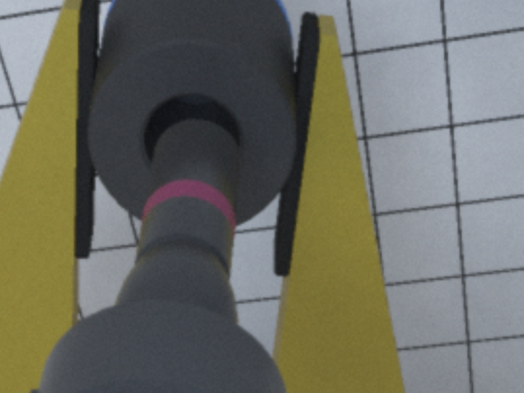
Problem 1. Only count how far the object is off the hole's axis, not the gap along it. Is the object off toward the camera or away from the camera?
toward the camera
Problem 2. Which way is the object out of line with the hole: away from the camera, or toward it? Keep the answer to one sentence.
It is out of line toward the camera.
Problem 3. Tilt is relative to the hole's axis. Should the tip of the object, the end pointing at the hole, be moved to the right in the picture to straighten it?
No
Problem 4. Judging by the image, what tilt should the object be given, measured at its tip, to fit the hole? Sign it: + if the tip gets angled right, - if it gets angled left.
-2°
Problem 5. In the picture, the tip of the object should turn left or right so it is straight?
left
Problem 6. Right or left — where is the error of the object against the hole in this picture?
Right
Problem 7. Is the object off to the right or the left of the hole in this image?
The right
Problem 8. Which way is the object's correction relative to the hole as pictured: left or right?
Left
